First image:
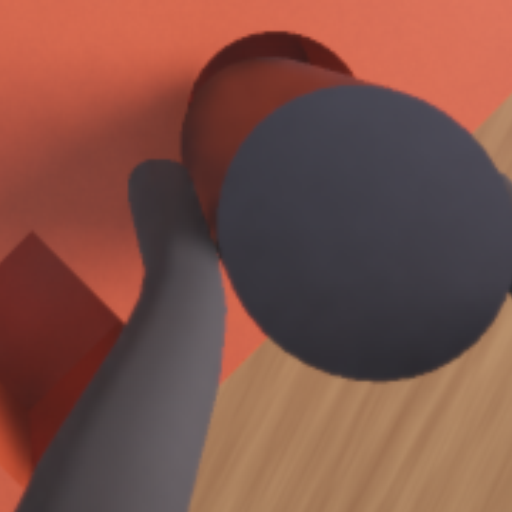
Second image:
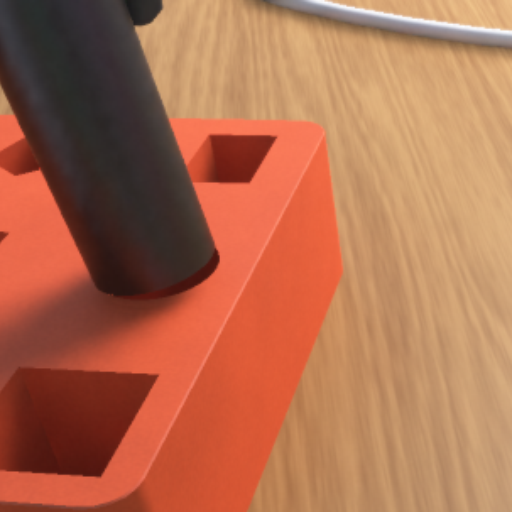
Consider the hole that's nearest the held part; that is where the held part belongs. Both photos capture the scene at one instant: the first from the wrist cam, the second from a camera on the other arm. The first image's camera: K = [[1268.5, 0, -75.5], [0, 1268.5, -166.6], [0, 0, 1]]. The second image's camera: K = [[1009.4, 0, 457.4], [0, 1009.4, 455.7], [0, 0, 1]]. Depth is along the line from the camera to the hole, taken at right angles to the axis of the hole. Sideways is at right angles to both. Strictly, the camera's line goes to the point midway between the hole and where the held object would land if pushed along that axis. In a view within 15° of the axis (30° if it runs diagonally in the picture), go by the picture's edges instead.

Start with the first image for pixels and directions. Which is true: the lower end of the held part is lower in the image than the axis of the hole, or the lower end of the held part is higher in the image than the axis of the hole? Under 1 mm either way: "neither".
Lower
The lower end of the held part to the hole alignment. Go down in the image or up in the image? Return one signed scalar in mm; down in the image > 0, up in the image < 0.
-3.1
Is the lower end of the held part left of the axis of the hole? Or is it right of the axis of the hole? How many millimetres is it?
1.3 mm left
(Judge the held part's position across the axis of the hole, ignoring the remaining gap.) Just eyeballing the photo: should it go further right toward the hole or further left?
It should go further right.
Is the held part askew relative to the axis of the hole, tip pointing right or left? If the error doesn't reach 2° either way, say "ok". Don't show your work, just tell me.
Right
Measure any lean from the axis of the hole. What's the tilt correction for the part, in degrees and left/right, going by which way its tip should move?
5° left
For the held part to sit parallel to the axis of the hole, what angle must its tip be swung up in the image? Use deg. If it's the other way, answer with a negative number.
+6
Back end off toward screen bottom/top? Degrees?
Toward screen top, 6°
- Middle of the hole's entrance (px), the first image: (276, 120)
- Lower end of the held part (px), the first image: (271, 147)
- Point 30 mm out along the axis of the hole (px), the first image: (335, 171)
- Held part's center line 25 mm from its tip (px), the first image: (297, 171)
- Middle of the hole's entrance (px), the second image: (157, 265)
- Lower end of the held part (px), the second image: (154, 261)
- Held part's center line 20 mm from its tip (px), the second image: (114, 165)
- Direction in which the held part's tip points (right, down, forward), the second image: [0.17, 0.75, 0.64]
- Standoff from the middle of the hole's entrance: 2.9 mm
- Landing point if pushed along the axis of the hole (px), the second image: (158, 274)
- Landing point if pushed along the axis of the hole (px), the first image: (267, 143)
